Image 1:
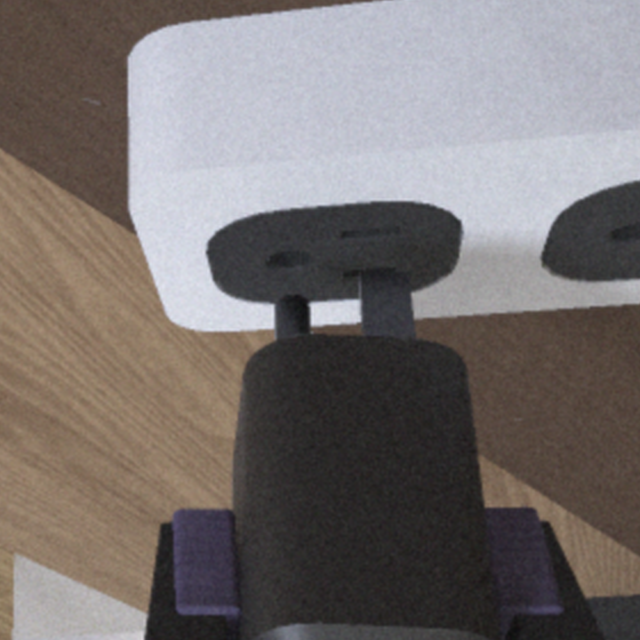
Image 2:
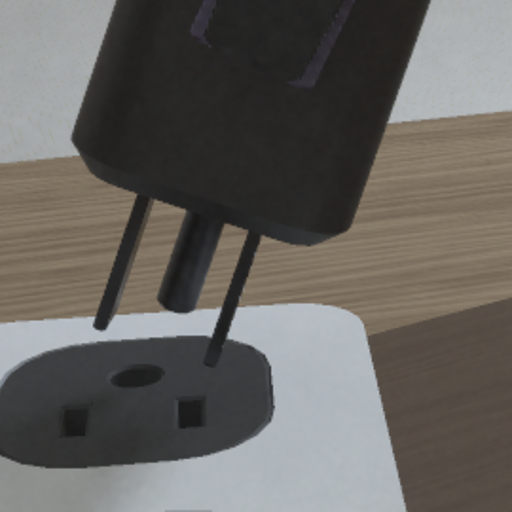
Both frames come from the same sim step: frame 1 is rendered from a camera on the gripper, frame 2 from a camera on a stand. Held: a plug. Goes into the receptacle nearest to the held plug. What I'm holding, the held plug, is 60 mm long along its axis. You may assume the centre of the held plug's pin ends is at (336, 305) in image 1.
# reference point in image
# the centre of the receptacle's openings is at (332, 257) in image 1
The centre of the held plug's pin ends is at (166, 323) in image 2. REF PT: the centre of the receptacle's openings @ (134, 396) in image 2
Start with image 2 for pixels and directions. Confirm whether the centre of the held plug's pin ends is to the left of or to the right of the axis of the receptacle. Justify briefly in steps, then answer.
Tip at (166, 323), receptacle at (134, 396)
Gap along the axis ≈ 8.7 mm
Pushed straight in, it lands at (168, 394)
Its miss has a component of 34.9 px to the right
Scale that way ≈ 8.89 px/mm
Offset = 34.9 / 8.89 = 3.9 mm
Answer: right
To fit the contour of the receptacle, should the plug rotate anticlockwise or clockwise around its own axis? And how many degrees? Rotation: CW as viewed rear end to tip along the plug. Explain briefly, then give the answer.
Across its tip, its midline runs from (106, 304) to (225, 343)
Matched to the receptacle, that would run from (105, 307) to (225, 339)
So it's rolled about 9° clockwise
Answer: 9 degrees anticlockwise
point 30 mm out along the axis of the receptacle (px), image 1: (342, 467)
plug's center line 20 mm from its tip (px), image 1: (343, 425)
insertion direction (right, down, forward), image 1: [0.00, -0.97, 0.25]
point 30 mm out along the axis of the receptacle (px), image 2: (123, 146)
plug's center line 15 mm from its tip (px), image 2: (207, 203)
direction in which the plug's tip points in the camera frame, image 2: [-0.34, 0.93, 0.12]
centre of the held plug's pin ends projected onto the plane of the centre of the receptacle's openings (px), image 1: (333, 245)
